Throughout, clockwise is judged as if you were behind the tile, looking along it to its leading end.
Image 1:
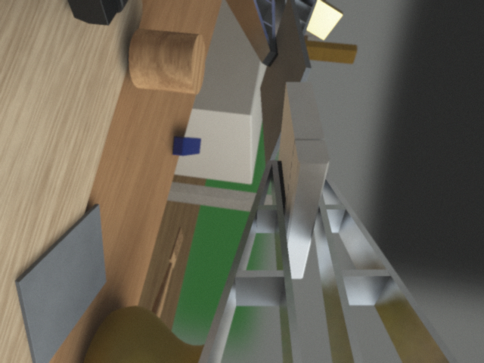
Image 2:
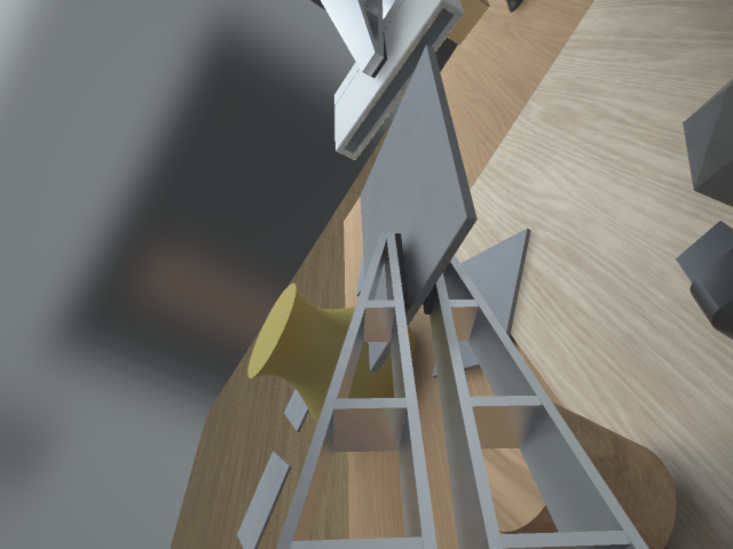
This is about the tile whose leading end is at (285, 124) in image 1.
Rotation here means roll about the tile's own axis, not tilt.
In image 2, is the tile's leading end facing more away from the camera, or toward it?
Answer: Away

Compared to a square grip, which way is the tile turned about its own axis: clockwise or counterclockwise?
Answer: Clockwise

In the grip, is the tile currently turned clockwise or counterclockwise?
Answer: Clockwise
